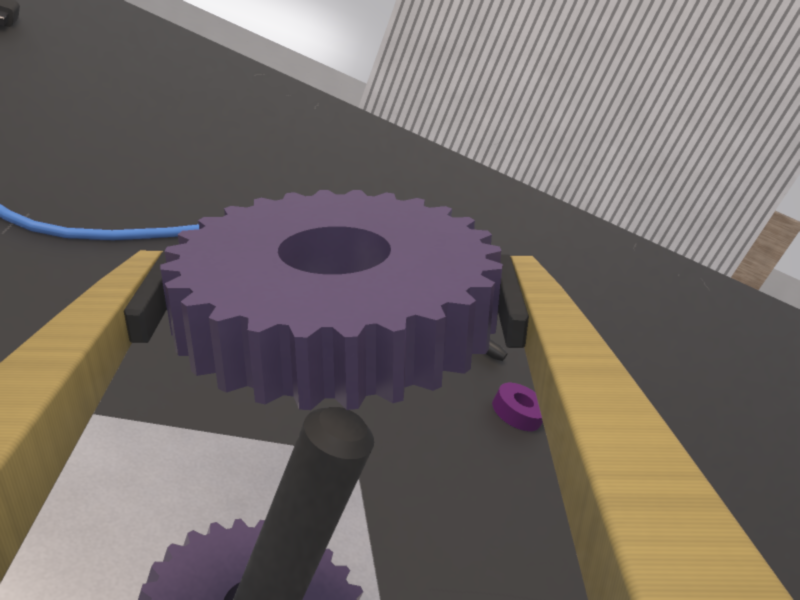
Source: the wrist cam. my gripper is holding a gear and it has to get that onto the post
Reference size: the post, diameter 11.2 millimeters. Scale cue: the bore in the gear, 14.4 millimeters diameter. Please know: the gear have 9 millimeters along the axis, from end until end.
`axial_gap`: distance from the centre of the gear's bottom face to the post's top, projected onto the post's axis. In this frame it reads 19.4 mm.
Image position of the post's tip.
(343, 423)
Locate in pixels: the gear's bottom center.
(336, 311)
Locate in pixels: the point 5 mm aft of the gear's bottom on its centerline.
(335, 278)
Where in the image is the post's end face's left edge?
(320, 414)
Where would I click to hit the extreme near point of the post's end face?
(338, 438)
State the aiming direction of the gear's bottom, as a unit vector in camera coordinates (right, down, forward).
[-0.02, 0.87, 0.49]
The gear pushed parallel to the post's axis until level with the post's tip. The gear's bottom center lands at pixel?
(294, 420)
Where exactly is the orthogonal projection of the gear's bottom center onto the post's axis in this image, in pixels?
(388, 318)
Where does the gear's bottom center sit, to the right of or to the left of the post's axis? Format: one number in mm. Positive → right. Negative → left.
-6.9
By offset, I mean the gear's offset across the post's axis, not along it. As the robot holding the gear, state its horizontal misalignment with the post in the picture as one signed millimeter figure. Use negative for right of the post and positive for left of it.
+6.9 mm
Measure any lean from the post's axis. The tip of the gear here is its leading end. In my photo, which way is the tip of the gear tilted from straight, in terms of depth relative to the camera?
Away from the camera
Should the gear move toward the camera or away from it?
away
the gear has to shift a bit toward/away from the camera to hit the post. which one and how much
away, 3.7 mm
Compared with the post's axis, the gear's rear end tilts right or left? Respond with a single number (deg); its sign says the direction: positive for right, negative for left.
-19.6
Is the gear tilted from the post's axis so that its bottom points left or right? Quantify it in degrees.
Right, 19.6 degrees
